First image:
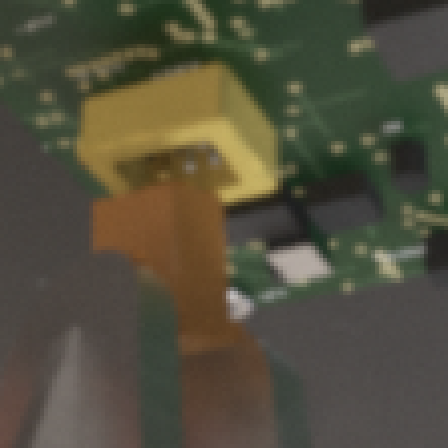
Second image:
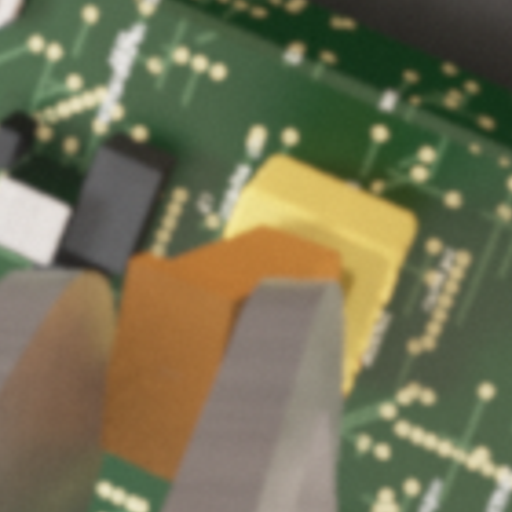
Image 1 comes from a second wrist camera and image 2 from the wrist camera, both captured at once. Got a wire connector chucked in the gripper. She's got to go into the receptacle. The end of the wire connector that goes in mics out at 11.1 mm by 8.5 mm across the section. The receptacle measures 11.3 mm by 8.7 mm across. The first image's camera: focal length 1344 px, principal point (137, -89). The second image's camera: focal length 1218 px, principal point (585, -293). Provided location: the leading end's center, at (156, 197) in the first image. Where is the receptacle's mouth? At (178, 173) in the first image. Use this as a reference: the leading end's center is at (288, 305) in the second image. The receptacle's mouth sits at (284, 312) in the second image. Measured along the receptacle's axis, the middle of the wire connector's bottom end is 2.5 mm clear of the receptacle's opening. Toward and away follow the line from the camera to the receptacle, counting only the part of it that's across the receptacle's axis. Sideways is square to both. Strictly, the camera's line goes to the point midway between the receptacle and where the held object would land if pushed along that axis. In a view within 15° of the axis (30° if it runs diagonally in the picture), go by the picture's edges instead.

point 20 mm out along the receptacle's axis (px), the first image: (170, 358)
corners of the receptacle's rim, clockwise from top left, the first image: (109, 164), (209, 138), (246, 183), (149, 207)
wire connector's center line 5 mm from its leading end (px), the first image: (159, 247)
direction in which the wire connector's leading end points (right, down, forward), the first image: [-0.05, -0.89, 0.45]
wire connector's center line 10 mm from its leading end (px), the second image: (206, 349)
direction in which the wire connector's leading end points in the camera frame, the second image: [0.36, 0.14, 0.92]
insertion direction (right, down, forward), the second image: [0.09, -0.03, 1.00]
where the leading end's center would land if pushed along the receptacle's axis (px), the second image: (298, 290)
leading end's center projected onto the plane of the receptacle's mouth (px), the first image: (157, 176)

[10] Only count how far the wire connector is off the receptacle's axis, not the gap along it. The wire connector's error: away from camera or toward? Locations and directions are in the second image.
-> Toward the camera.

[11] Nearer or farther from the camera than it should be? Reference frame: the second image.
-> nearer

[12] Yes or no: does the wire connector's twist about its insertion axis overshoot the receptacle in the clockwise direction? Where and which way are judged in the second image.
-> No

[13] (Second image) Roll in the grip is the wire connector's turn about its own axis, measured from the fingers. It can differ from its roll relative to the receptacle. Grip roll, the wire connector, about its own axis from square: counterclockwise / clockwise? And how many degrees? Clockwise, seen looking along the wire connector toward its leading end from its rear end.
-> 9° clockwise

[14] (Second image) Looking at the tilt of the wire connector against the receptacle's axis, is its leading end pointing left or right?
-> right

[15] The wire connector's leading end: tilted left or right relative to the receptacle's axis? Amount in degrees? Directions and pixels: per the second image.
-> 19° right

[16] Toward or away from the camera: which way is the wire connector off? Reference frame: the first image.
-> Away from the camera

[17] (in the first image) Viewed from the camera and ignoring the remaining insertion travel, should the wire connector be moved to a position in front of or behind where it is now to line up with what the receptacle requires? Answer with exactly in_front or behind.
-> in_front

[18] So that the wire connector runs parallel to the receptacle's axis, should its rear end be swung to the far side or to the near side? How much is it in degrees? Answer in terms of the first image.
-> 18° to the near side
